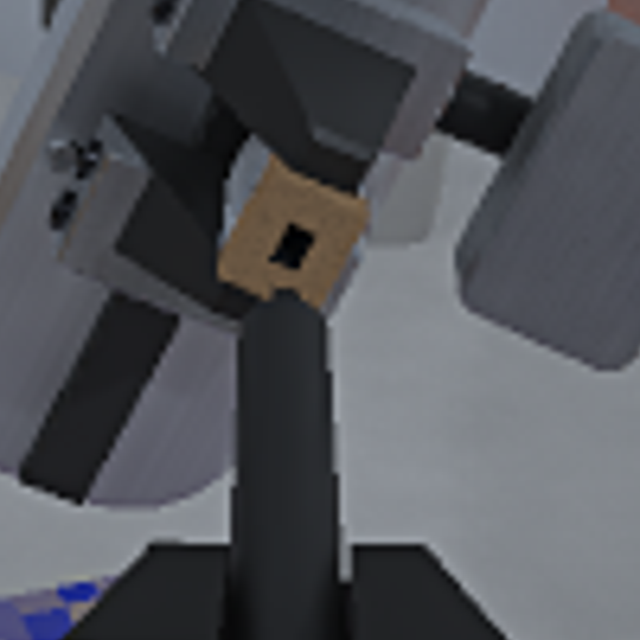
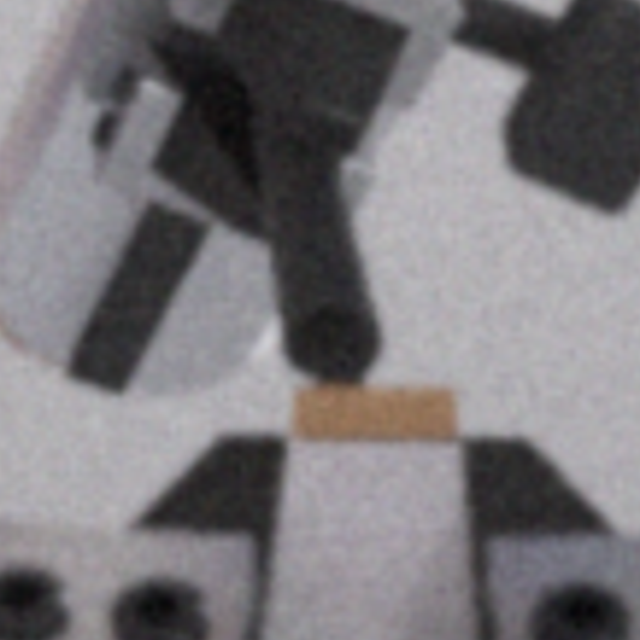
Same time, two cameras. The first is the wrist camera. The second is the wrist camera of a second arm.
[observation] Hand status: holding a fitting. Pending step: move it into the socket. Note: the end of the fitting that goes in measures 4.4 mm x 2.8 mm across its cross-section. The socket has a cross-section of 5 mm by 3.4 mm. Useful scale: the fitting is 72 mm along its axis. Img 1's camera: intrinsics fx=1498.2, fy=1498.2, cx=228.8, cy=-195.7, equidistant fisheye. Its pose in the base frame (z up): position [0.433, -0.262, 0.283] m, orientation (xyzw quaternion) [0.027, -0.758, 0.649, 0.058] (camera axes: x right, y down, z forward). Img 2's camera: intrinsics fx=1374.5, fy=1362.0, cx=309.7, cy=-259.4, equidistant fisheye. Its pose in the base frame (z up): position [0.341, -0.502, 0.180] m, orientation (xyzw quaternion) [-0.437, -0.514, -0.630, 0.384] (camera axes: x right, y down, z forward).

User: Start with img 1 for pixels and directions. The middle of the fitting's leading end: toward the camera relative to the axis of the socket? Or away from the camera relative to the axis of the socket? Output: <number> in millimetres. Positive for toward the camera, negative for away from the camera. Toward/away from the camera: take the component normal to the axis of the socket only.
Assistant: -2.9
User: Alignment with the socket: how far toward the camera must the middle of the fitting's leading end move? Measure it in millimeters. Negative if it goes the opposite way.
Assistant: +2.9
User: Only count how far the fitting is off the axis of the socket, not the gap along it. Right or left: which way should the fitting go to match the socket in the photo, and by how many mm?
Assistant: Right, 1.2 mm
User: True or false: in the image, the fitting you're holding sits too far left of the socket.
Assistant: True
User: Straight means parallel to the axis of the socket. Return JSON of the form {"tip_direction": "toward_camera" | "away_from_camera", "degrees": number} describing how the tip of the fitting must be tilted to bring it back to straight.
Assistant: {"tip_direction": "away_from_camera", "degrees": 9.4}
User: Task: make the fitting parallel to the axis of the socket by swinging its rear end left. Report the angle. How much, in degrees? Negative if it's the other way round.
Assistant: +0.1
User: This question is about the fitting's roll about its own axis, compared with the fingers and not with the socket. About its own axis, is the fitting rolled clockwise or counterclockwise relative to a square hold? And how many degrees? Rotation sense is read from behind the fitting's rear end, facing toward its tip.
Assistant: Can't tell exactly from this view: probably between 27.0° clockwise and 5.0° counterclockwise. A closer look or another angle would help.
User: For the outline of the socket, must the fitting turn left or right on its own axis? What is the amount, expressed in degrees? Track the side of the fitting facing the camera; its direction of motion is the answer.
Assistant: Unclear from this view: probably between 9.0° left and 23.0° right. I'd look again from closer, or from another side.
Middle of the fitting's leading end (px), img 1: [282, 305]
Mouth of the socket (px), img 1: [293, 247]
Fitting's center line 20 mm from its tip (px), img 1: [283, 414]
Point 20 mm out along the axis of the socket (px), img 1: [294, 313]
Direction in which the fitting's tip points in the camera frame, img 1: [0.03, -0.19, 0.98]
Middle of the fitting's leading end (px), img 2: [341, 383]
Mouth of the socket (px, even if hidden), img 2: [374, 444]
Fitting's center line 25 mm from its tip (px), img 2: [314, 256]
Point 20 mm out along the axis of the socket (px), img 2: [376, 337]
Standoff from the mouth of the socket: 10.1 mm
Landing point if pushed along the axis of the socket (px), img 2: [337, 441]
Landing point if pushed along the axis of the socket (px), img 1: [282, 272]
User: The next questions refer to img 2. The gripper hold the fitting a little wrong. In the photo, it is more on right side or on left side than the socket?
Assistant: Left side
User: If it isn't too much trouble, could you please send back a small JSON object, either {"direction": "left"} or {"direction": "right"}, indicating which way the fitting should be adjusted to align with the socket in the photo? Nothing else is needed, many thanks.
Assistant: {"direction": "right"}
